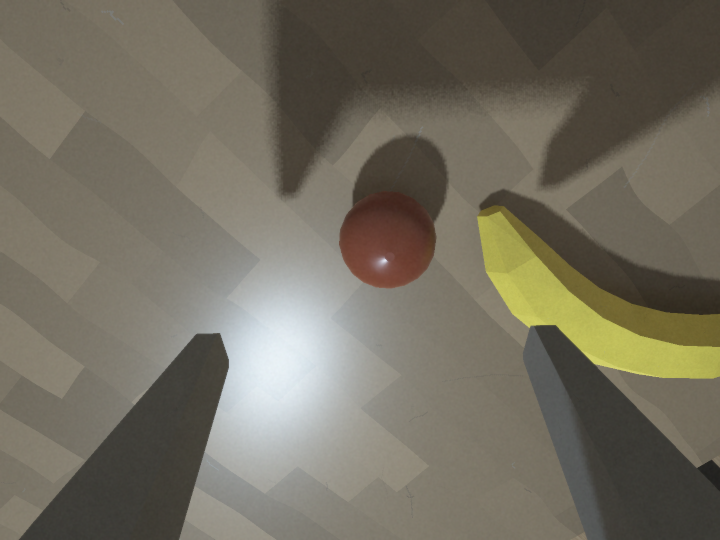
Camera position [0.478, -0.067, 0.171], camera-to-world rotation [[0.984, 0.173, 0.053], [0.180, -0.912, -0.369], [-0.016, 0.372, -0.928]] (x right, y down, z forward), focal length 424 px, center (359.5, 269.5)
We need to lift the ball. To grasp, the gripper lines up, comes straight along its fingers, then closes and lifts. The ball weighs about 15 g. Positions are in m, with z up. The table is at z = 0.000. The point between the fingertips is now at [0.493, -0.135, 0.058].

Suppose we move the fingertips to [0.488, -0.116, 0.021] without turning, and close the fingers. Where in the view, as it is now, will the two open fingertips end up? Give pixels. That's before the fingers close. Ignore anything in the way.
[244, 248] and [495, 240]

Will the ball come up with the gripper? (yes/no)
yes
